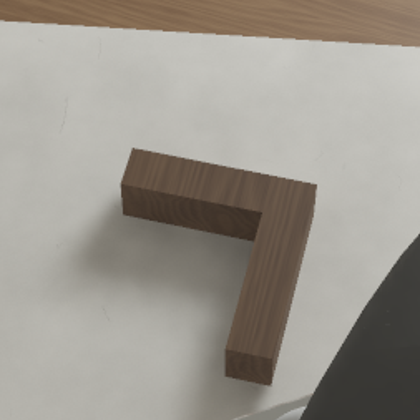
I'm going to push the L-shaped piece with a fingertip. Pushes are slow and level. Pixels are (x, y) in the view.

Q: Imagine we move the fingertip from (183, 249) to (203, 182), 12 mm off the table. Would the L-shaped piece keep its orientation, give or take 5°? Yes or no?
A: No
